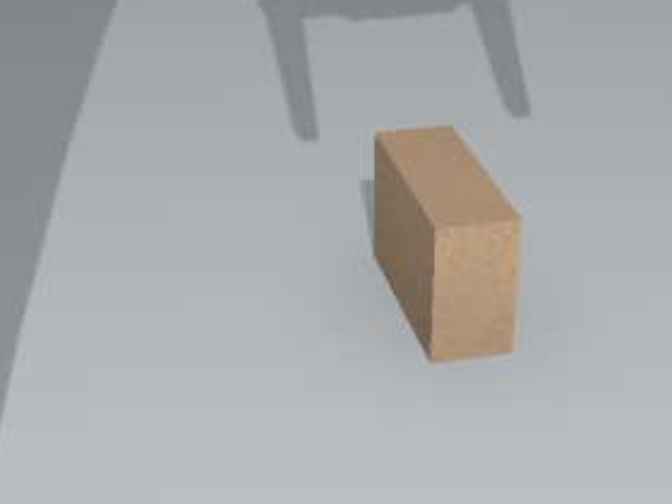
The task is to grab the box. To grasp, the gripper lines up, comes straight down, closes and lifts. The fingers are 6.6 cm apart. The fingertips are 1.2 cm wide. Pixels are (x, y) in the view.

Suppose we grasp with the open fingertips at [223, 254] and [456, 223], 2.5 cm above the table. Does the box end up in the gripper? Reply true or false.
false
